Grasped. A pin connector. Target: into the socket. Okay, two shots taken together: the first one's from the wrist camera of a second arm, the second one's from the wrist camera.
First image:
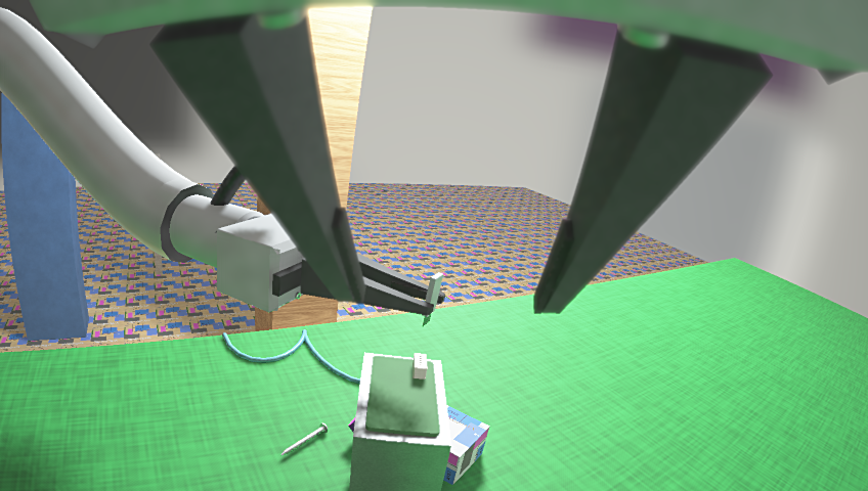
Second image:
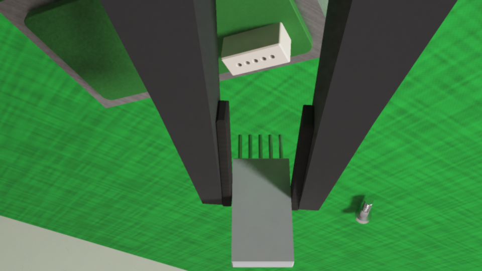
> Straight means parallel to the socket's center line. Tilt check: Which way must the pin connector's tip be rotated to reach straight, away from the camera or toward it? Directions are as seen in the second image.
The tip must be rotated 2° away from the camera.
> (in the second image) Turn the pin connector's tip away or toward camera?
away
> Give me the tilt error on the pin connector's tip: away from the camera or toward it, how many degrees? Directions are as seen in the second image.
Toward the camera, 2°
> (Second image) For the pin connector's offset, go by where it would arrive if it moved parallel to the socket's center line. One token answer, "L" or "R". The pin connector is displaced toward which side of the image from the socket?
R
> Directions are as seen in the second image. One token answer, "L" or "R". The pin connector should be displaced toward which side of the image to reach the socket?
L
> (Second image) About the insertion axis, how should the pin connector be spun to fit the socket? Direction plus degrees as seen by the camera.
CCW 25°
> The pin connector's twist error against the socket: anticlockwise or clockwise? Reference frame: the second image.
The twist error is clockwise.
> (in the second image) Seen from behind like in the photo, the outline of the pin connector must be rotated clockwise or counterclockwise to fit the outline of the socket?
counterclockwise
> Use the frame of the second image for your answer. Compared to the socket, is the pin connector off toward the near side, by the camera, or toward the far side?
Toward the near side, 1.5 mm.
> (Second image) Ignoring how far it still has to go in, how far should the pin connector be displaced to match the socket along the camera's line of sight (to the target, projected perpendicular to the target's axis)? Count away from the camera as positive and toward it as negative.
+1.5 mm
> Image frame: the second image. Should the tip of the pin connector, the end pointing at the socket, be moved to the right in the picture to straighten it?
Yes
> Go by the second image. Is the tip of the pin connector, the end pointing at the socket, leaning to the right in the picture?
No
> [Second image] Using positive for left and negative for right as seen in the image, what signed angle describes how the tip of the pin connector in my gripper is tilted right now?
5°
